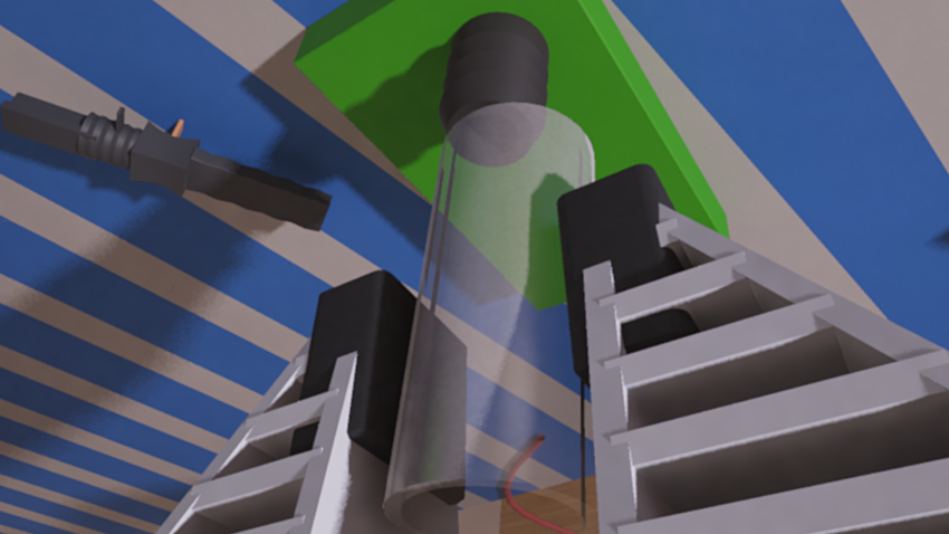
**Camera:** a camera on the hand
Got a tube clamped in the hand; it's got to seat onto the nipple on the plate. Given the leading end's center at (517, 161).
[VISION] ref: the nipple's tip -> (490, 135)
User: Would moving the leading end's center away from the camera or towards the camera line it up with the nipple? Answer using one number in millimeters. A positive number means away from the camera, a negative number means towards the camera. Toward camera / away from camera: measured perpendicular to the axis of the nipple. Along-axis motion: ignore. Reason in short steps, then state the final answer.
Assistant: Leading end at (517, 161), nipple at (490, 135)
Gap along the axis ≈ 12.2 mm
Pushed straight on, it lands at (521, 102)
Its miss has a component of 35.8 px towards the camera
Scale that way ≈ 5.36 px/mm
Offset = 35.8 / 5.36 = 6.7 mm
Answer: 6.7
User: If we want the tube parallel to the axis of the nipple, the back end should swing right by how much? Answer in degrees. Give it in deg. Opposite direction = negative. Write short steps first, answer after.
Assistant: Leading end at (517, 161)
30 mm back along its center line: (503, 358)
If it were straight, that would be at (501, 357)
The difference has a component of 1.8 px right
At about 9.41 px/mm, that's 1.8 / 9.41 = 0.2 mm
Its back end leans asin(0.2 / 30) = 0° that way
Answer: 0
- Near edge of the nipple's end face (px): (492, 100)
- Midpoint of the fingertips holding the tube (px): (506, 280)
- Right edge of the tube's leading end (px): (593, 168)
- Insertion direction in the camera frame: [0.09, -0.78, 0.61]
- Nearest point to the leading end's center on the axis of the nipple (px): (483, 194)
